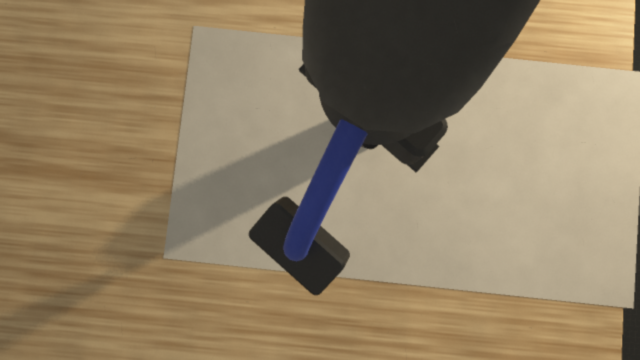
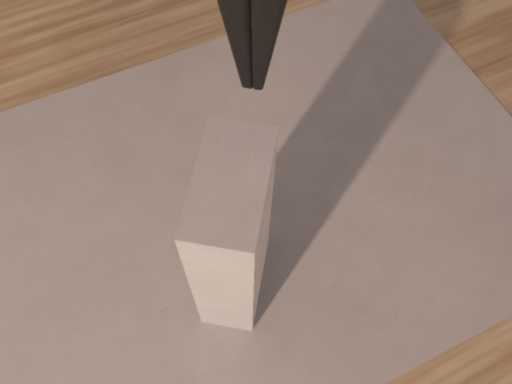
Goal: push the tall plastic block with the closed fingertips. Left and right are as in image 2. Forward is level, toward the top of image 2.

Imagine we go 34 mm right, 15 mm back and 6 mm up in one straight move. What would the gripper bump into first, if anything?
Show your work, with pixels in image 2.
Path of the gripper's tip: [253, 82] to [352, 104]
Height above the table: 95 mm to 101 mm
Nothing is in the way.
Answer: Nothing
